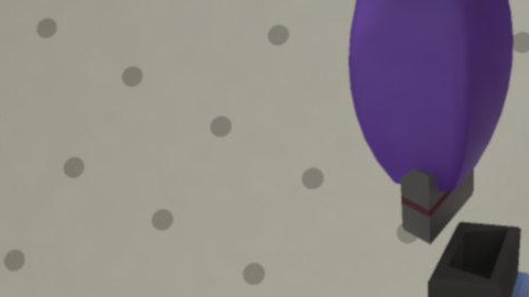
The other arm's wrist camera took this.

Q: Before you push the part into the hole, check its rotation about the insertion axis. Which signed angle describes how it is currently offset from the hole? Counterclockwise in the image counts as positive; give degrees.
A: -11°

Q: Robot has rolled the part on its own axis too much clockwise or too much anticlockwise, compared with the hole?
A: clockwise

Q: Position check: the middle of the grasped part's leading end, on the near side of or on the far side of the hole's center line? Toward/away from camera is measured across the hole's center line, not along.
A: far side

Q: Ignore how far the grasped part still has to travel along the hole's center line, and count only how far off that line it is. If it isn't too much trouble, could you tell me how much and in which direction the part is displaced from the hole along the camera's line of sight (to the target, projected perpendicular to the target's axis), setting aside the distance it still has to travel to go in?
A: 4.3 mm away from the camera

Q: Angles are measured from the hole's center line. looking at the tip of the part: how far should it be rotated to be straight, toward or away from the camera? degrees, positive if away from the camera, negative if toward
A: -7°

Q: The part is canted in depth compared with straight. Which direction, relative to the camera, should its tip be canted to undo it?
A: Toward the camera

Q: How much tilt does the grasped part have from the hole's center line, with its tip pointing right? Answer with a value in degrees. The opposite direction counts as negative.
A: 1

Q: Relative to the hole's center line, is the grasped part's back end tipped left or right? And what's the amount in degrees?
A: 1° left
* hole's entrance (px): (477, 250)
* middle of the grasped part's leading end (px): (436, 215)
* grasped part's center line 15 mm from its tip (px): (434, 94)
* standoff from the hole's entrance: 2.5 mm
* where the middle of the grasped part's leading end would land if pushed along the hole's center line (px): (435, 235)
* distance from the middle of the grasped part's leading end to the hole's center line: 6.6 mm
